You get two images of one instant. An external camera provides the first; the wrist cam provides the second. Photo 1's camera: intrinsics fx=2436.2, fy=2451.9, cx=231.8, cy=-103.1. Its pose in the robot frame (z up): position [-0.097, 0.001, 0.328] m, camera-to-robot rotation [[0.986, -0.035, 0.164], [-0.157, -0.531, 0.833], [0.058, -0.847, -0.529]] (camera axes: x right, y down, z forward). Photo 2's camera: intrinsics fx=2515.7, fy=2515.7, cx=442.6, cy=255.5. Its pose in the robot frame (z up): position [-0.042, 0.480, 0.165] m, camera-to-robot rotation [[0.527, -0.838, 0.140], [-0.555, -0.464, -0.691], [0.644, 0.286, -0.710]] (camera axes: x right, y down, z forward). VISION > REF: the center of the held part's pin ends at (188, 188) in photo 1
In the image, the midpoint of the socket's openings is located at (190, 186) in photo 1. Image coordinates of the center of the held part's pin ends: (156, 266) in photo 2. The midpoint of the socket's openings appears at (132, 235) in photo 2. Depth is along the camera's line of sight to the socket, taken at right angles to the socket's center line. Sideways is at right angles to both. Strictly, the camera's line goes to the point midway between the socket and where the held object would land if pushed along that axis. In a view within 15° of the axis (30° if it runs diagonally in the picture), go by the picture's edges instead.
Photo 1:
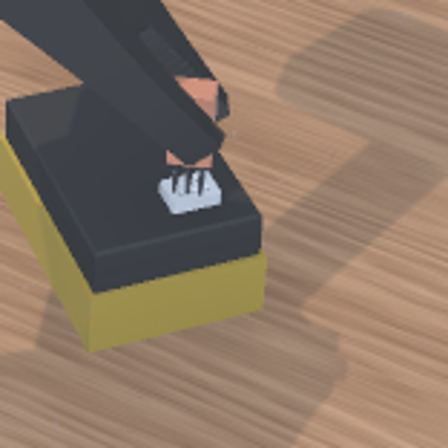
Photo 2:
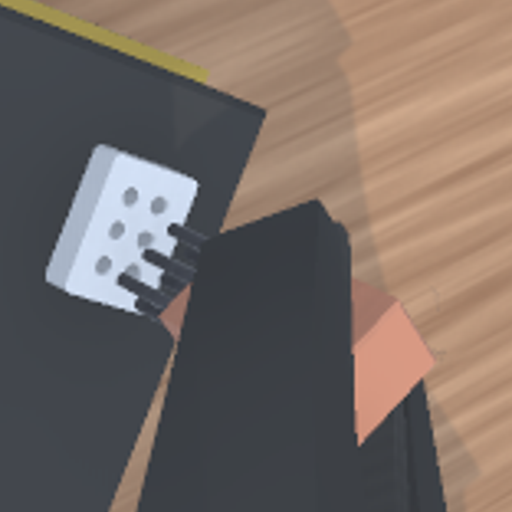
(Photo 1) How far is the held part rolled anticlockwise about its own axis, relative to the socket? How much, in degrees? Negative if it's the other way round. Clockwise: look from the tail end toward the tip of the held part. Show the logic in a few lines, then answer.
Across its tip, its midline runs from (173, 187) to (202, 190)
Matched to the socket, that would run from (174, 191) to (201, 185)
So it's rolled about 30° clockwise
Answer: -30

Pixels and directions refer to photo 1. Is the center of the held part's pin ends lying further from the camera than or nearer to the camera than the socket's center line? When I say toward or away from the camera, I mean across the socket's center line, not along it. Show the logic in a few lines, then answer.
Photo 1: tip at (188, 188), socket at (190, 186)
Photo 2: tip at (156, 266), socket at (132, 235)
Let g be the gap along the axis, d the offset away from photo 1's camera, and s the offset to the right in photo 1
s ≈ -0.5 mm
In photo 1 it looks -0.4 mm out along the axis: 0.78 g + 0.63 d = -0.4
In photo 2 it looks 2.5 mm out along the axis: 0.62 g - 0.75 d + 0.24 s = 2.5
Solving: g = 1.4 mm, d = -2.3 mm
Answer: Nearer

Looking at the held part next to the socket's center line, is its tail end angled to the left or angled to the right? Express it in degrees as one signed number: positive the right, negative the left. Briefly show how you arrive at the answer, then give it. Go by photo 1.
Tip at (188, 188)
20 mm back along its center line: (193, 106)
If it were straight, that would be at (193, 106)
The difference has a component of 0.0 px to the left
At about 5.22 px/mm, that's 0.0 / 5.22 = 0.0 mm
Its tail end leans asin(0.0 / 20) = 0° that way
Answer: 0
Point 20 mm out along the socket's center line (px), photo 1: (195, 104)
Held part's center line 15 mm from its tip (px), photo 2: (285, 332)
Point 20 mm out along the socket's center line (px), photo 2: (306, 323)
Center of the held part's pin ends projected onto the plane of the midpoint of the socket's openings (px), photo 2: (145, 260)
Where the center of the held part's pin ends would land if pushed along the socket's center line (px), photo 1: (187, 194)

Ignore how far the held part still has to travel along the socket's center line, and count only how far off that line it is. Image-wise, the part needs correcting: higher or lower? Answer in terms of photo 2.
Higher

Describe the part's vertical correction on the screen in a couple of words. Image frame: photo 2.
Move it up
